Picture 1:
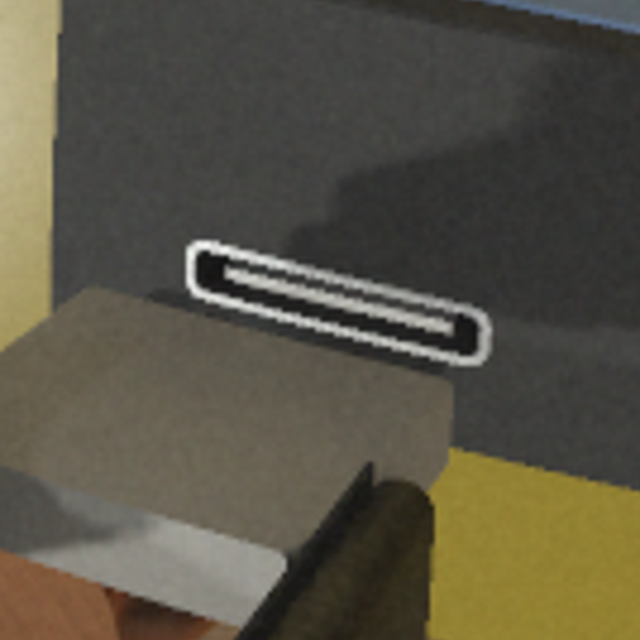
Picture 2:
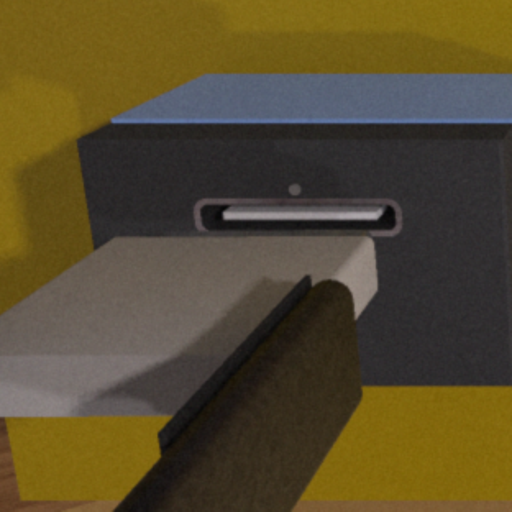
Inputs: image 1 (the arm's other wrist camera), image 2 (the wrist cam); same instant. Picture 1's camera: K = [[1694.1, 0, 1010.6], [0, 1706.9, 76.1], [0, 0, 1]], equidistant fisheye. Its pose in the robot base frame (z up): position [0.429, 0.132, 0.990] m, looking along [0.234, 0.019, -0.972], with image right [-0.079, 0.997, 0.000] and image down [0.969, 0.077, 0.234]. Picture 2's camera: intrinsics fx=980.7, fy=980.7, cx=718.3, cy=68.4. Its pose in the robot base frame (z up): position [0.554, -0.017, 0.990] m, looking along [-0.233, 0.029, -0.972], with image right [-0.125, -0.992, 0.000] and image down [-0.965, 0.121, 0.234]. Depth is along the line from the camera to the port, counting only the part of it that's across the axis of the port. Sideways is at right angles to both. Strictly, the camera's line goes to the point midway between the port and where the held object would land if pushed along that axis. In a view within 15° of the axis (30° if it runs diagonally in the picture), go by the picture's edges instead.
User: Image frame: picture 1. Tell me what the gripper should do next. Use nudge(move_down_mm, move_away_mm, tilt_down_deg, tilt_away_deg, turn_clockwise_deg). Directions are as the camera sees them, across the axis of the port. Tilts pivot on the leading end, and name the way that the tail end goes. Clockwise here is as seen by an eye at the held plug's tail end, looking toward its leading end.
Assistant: nudge(-0.1, 0.0, 0, 0, 0)
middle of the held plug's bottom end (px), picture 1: (295, 342)
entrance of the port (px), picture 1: (333, 303)
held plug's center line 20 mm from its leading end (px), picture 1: (213, 422)
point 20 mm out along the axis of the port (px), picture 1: (260, 376)
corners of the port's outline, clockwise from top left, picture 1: (195, 247), (482, 317), (478, 359), (193, 288)
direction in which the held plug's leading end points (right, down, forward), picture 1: [0.01, -0.23, 0.97]
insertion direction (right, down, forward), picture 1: [0.00, -0.23, 0.97]
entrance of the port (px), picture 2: (298, 217)
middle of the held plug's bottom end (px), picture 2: (270, 242)
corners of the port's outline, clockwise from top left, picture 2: (199, 204), (394, 204), (397, 230), (202, 230)
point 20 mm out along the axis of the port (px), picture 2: (244, 266)
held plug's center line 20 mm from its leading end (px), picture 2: (210, 298)
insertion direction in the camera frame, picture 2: [0.00, -0.23, 0.97]
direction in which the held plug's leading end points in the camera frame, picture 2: [-0.01, -0.23, 0.97]
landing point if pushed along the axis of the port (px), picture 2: (298, 216)
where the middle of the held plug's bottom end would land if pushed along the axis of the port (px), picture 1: (333, 304)
